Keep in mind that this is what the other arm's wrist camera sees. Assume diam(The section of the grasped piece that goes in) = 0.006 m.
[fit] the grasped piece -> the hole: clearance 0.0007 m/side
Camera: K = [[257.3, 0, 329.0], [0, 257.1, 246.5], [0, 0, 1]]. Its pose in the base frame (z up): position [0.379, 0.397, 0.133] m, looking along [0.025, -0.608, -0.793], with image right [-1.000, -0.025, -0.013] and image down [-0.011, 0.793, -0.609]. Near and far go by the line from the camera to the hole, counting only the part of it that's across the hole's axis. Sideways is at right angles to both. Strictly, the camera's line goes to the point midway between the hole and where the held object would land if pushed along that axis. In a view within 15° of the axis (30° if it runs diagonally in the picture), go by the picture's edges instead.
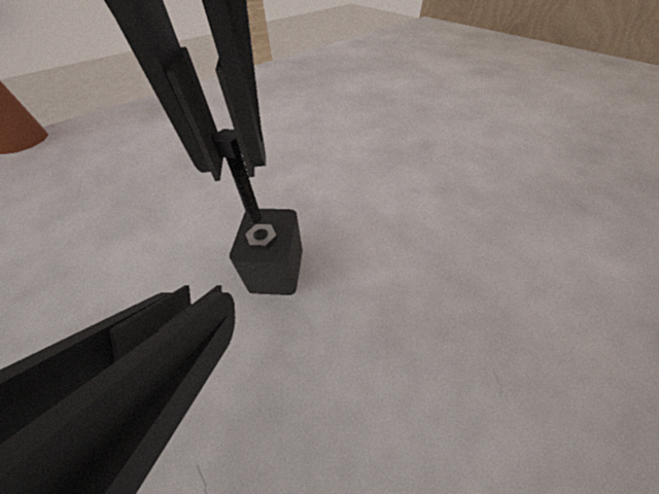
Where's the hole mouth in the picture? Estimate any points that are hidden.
[260, 234]
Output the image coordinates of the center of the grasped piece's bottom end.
[255, 219]
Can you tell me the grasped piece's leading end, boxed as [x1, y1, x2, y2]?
[249, 215, 261, 224]
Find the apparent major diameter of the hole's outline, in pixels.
16 px
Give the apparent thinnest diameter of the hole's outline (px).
11 px
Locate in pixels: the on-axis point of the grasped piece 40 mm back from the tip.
[226, 136]
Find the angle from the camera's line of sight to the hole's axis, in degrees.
43°
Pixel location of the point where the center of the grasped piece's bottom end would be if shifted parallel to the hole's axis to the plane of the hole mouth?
[260, 234]
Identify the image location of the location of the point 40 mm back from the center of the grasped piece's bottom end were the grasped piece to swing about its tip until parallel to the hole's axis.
[226, 136]
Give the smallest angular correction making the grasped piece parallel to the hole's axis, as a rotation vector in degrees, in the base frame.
[0, 0, 0]
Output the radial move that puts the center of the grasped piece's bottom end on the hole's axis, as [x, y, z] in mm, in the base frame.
[0.0, 0.0, 0.0]
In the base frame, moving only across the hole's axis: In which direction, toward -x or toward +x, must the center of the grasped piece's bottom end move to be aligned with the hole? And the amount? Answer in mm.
0 mm
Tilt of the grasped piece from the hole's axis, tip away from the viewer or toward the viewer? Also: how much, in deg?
0°
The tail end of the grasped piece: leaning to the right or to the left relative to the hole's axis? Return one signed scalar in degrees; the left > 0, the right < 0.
0
